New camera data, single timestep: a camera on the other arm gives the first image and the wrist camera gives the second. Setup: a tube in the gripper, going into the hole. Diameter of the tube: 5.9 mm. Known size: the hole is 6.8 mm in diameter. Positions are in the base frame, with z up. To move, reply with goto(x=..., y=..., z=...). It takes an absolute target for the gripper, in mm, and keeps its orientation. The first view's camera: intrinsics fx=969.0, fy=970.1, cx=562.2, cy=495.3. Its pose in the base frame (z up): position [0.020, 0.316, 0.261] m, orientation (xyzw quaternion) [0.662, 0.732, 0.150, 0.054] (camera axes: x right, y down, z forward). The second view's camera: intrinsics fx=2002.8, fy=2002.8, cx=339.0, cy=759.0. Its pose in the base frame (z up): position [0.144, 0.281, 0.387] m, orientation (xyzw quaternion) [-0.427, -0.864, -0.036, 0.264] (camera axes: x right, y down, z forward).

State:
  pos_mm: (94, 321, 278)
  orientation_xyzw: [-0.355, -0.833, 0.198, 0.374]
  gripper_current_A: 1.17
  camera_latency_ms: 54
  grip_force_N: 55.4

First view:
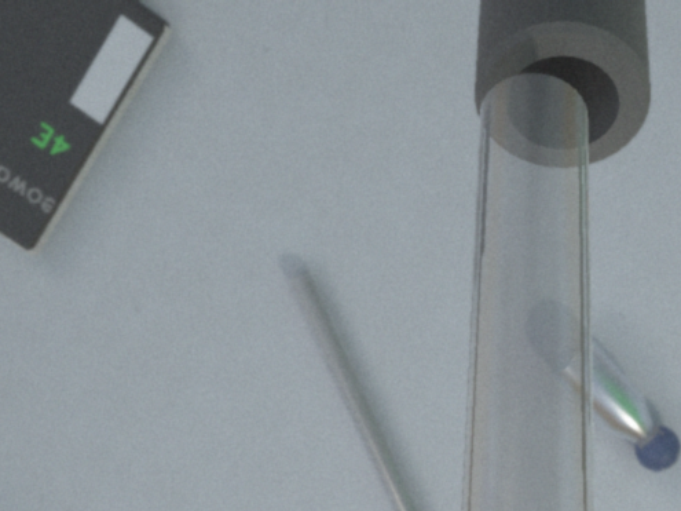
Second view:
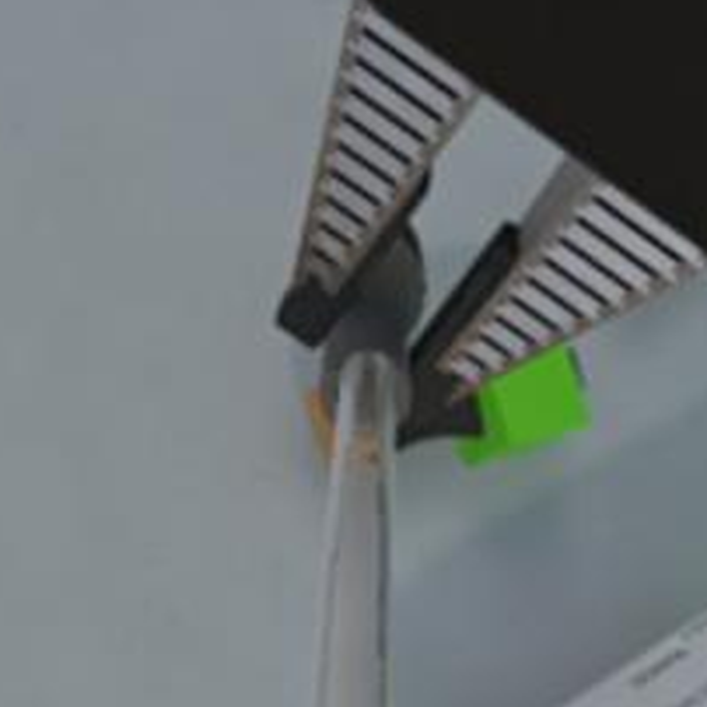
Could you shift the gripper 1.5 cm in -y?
goto(x=94, y=306, z=278)

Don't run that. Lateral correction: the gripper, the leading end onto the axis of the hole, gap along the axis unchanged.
goto(x=96, y=323, z=276)
